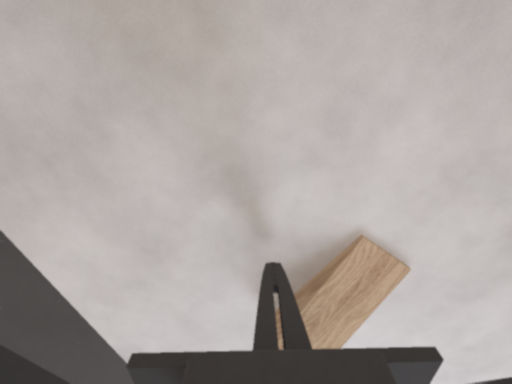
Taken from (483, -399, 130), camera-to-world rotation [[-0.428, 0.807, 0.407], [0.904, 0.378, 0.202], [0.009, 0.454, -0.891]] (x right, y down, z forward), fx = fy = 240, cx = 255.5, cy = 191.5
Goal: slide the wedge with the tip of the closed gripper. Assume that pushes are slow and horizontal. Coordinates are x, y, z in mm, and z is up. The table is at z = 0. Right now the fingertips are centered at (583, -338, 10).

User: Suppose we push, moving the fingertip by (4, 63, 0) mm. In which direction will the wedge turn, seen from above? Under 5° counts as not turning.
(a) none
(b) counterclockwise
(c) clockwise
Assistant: c

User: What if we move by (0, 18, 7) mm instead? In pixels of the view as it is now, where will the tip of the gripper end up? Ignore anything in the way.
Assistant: (298, 281)
